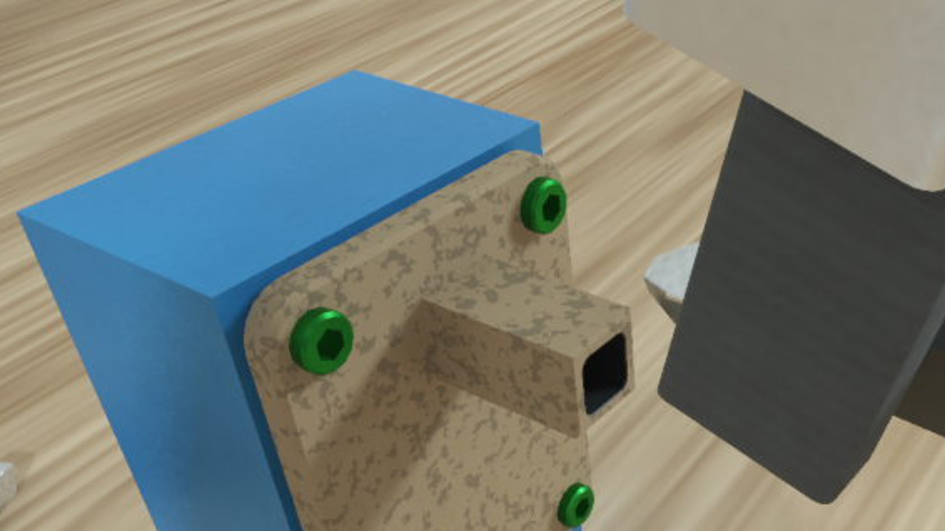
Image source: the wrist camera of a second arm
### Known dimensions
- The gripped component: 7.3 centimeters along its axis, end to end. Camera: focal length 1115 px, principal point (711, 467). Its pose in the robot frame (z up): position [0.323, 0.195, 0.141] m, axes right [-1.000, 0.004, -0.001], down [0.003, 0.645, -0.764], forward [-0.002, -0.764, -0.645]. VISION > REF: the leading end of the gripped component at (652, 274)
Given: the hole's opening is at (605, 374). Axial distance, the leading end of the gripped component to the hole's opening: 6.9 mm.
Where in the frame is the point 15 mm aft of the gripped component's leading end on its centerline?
(796, 321)

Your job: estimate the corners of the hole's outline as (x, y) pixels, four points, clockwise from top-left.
(581, 362), (624, 329), (628, 385), (586, 419)

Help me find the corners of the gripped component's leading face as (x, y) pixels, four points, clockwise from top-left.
(656, 254), (662, 271), (649, 293), (643, 277)

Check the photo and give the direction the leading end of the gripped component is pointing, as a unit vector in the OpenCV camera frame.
[-0.88, -0.34, 0.33]

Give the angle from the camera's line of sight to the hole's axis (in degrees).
58.7

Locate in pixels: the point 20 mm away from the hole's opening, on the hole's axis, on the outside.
(768, 438)

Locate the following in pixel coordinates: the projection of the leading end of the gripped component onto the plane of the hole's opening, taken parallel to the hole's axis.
(594, 254)

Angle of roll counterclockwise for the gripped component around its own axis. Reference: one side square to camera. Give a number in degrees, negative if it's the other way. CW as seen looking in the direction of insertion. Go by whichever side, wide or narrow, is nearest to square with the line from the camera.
-27.9

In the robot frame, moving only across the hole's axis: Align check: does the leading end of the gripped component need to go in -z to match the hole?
yes

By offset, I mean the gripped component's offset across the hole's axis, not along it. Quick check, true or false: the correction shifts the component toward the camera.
False

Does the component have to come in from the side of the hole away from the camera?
No

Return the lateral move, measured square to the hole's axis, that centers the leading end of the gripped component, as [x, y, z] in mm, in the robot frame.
[-0.2, -0.2, -14.4]

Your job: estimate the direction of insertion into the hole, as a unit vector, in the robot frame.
[0.84, -0.55, 0.00]

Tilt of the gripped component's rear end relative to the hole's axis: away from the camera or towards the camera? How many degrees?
5.4° away

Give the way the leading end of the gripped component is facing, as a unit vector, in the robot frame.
[0.88, -0.48, 0.05]

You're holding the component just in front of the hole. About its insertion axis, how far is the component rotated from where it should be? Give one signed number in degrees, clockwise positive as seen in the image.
-26.4°

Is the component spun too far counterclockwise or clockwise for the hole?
Counterclockwise

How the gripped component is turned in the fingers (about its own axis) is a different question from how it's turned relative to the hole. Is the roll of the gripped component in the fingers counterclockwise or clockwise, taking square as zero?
counterclockwise
